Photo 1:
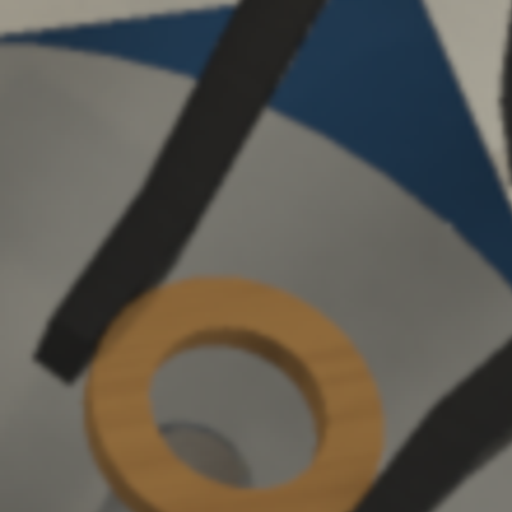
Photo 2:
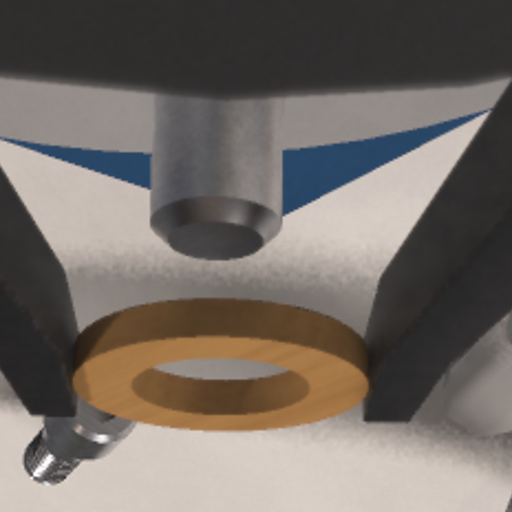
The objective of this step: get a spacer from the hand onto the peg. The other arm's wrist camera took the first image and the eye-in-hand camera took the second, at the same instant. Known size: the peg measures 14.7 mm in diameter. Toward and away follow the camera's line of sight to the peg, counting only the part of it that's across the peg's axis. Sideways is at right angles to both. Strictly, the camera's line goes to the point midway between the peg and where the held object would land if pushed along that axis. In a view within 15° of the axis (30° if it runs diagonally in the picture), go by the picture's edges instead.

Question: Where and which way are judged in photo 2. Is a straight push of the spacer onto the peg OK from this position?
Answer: Yes. It's lined up and straight, so guide it straight on.
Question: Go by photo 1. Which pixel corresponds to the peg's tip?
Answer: [193, 472]
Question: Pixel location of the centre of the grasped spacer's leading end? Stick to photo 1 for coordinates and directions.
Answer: [228, 425]
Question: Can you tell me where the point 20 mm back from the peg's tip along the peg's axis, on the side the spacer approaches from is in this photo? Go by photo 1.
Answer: [243, 384]
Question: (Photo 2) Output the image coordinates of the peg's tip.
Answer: [215, 241]
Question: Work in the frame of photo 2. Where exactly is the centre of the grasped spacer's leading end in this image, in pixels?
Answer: [221, 351]
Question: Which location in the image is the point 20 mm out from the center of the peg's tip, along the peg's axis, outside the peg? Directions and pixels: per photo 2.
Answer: [212, 414]
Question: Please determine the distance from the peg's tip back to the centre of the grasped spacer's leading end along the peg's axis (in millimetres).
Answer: 12.7 mm
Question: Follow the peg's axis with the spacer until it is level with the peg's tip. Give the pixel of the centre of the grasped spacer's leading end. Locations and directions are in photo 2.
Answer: [223, 243]
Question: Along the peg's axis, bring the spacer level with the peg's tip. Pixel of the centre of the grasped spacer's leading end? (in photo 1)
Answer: [197, 480]
